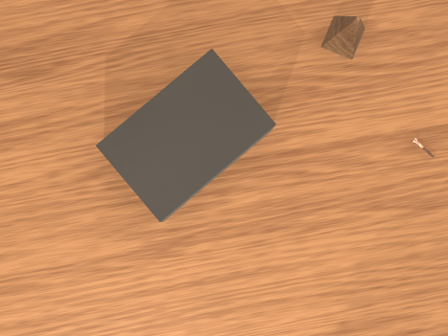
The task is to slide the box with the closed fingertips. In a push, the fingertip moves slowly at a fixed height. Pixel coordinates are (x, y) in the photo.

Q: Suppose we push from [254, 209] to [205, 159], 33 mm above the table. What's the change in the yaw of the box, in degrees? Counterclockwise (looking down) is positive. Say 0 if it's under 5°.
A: 0
